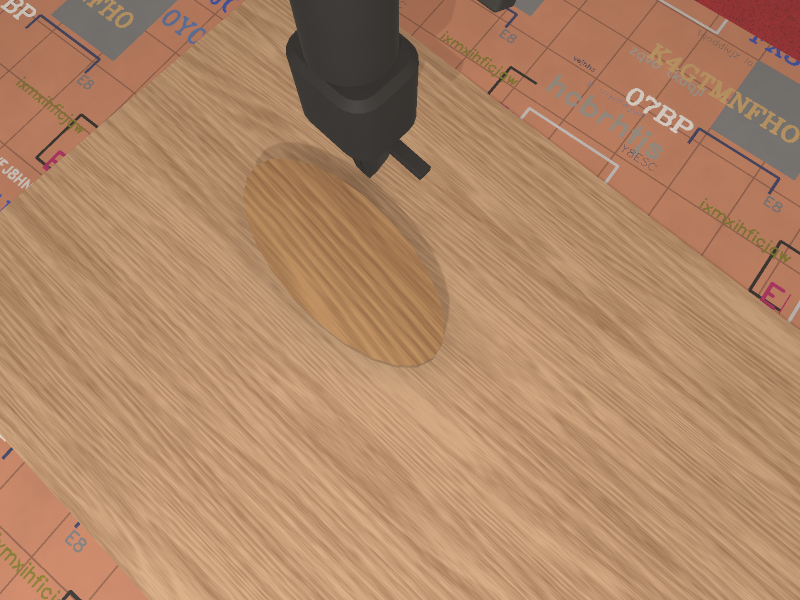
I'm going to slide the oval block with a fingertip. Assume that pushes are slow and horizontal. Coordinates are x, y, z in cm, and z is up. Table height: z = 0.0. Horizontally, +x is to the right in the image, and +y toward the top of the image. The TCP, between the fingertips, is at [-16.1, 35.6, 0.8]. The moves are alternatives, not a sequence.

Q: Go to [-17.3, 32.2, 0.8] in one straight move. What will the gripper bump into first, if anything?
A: The oval block

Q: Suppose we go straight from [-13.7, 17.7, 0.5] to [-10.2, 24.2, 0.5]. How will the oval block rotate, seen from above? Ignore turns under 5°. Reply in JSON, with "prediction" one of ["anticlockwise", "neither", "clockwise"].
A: {"prediction": "anticlockwise"}

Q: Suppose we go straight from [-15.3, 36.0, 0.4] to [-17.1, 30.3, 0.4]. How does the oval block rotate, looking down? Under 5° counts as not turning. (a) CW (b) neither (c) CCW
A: b

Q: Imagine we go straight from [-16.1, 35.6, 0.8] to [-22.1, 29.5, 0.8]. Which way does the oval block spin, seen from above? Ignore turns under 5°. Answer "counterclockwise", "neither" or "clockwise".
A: counterclockwise

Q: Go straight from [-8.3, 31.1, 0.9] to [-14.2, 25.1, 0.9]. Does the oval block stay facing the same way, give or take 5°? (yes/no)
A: no

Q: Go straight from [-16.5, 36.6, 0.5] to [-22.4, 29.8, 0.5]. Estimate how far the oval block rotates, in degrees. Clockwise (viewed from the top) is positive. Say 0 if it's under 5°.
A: -34

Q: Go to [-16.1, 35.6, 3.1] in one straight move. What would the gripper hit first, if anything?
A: Nothing

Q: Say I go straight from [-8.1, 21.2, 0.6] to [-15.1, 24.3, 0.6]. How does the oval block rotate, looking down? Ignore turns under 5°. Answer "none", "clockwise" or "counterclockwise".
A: clockwise

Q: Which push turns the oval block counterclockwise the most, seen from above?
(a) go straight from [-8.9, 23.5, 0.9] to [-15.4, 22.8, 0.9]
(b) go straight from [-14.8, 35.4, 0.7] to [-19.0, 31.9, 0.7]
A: (b)
